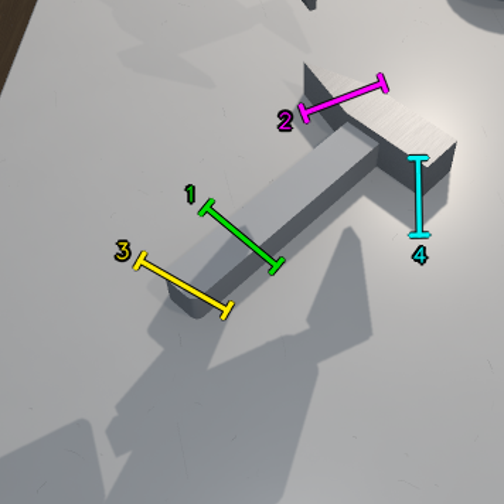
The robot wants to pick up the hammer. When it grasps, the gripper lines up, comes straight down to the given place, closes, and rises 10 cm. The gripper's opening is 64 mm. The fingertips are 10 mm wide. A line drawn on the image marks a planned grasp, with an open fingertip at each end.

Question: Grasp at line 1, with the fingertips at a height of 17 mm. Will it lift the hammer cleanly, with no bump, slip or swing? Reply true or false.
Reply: false
